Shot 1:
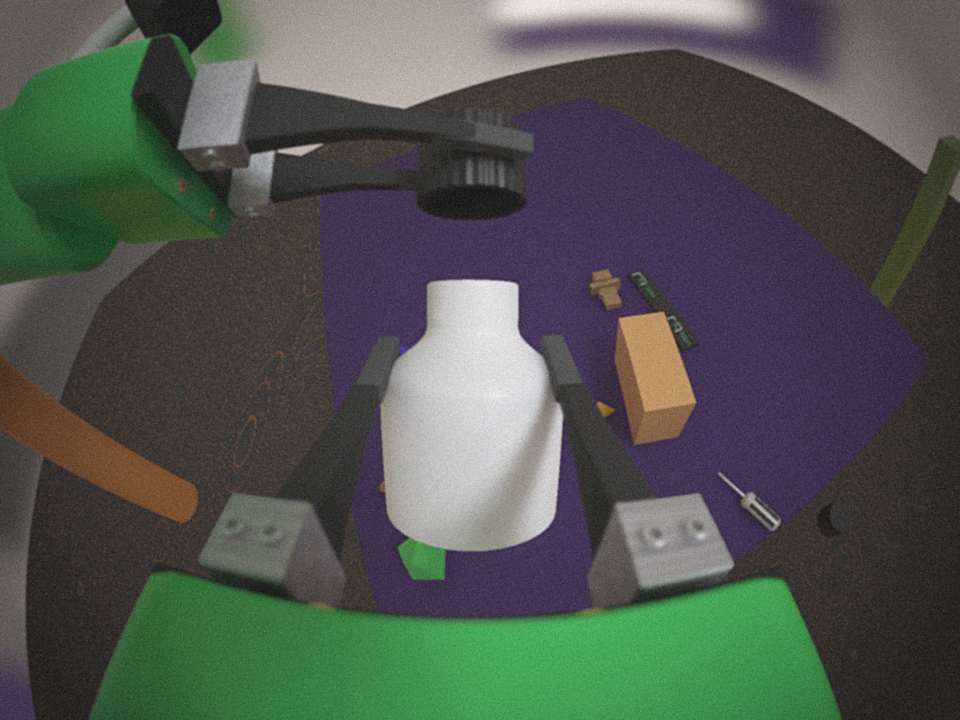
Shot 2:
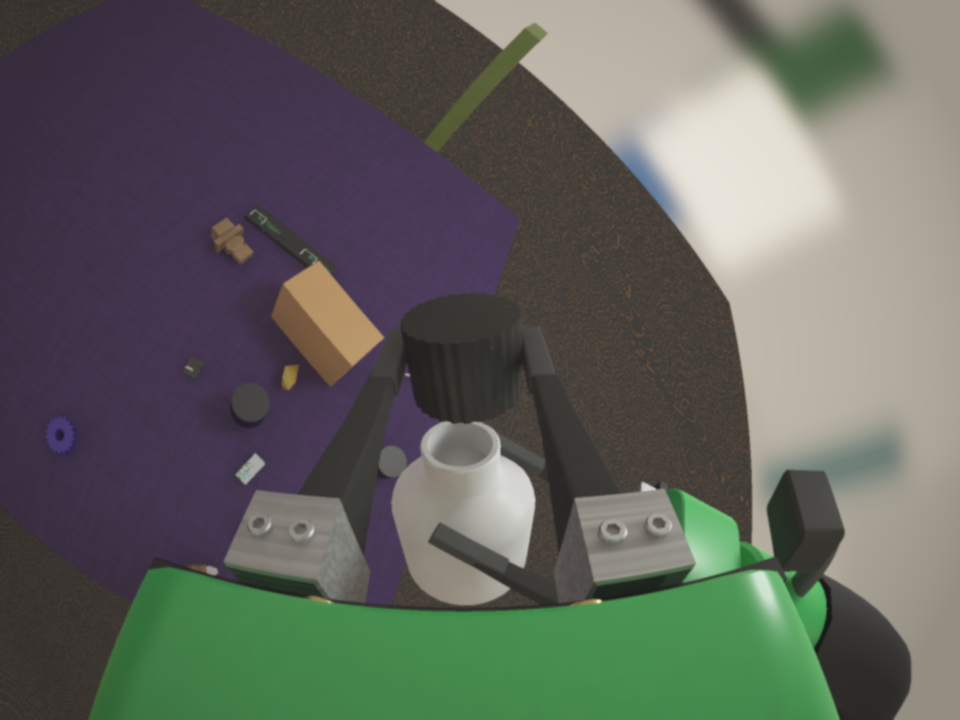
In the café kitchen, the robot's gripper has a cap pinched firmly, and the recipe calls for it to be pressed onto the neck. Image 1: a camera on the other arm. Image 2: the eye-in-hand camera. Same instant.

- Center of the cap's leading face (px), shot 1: (471, 204)
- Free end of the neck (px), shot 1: (472, 284)
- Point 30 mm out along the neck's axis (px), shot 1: (473, 204)
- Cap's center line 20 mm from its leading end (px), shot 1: (471, 155)
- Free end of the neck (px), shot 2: (460, 443)
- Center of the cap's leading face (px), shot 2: (468, 388)
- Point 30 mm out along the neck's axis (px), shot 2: (457, 382)
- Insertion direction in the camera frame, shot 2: [0.00, 0.86, 0.51]
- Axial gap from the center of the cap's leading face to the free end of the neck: 28.7 mm
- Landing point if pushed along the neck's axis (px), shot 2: (469, 446)
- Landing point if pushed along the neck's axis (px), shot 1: (470, 283)

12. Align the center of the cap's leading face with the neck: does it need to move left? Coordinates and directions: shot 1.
No

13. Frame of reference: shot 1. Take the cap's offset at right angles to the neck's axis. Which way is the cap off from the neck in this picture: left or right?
left

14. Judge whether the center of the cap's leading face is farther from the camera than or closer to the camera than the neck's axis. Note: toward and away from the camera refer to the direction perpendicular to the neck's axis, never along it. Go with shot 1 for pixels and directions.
Closer

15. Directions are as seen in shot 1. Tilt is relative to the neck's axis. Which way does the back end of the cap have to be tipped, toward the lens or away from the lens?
Toward the lens

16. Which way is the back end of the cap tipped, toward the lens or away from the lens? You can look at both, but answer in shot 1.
Away from the lens

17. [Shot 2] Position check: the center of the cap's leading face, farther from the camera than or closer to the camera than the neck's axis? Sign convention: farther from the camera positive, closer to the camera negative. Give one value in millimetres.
-2.5
